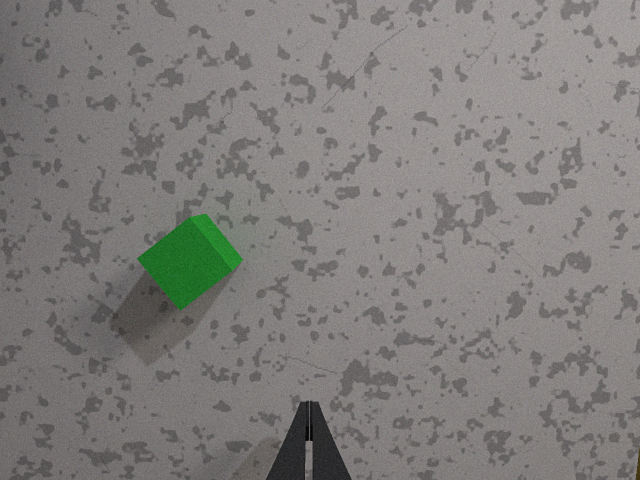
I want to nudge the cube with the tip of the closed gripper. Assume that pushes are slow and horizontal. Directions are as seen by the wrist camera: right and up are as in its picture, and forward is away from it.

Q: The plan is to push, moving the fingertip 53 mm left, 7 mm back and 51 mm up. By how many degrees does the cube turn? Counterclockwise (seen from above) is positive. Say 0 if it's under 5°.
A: -41
